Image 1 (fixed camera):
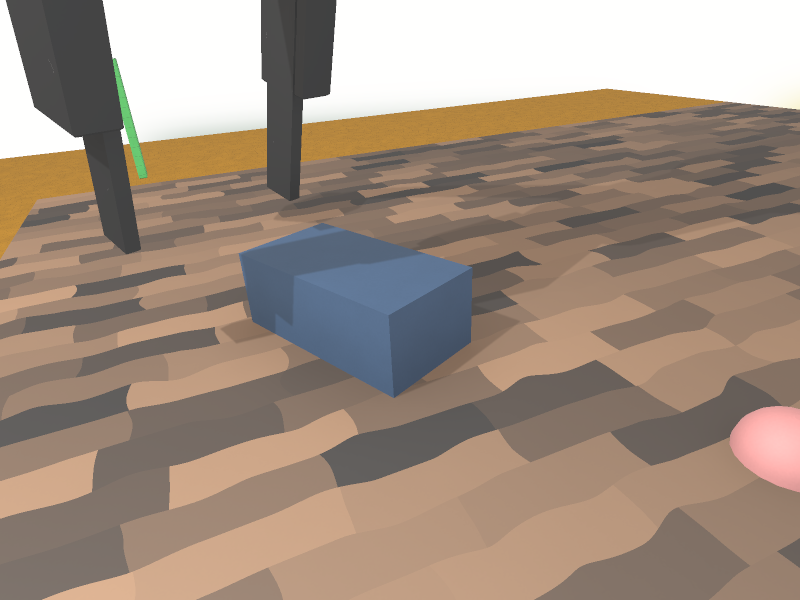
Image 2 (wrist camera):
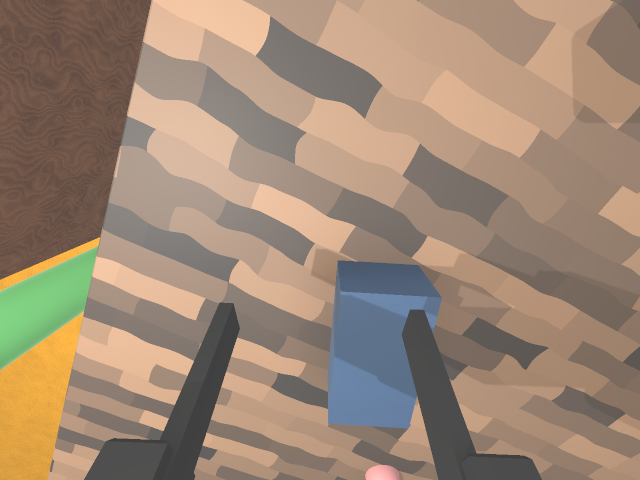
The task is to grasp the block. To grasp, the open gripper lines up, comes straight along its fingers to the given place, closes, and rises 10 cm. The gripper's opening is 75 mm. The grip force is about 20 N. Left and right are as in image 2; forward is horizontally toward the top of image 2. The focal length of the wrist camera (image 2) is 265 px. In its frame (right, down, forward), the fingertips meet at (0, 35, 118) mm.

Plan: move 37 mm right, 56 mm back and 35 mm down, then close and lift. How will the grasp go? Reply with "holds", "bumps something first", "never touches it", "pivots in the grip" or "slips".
holds

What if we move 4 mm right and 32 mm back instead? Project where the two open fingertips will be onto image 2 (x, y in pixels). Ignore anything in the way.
(252, 370) and (406, 376)

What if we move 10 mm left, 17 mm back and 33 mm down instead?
(241, 303) and (368, 308)

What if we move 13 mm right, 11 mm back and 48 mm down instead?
(284, 283) and (403, 287)

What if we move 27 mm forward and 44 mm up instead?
(171, 335) and (466, 346)
